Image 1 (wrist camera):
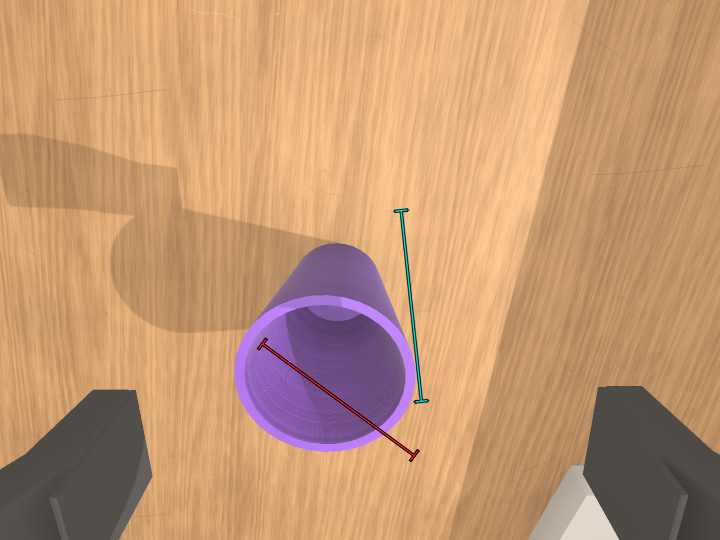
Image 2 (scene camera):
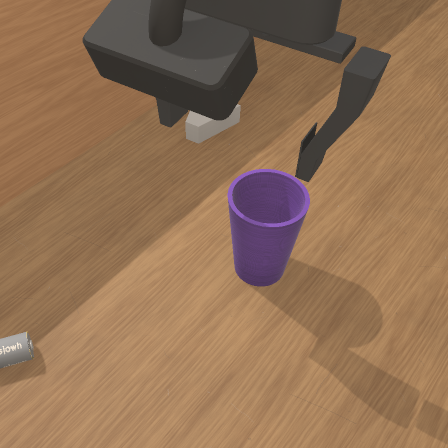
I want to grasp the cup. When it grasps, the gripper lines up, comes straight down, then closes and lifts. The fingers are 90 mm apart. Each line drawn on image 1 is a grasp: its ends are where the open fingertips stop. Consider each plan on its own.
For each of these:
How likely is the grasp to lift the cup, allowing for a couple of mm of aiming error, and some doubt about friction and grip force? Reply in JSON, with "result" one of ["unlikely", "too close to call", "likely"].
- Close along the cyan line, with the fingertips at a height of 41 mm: {"result": "unlikely"}
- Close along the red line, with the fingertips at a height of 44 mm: {"result": "unlikely"}
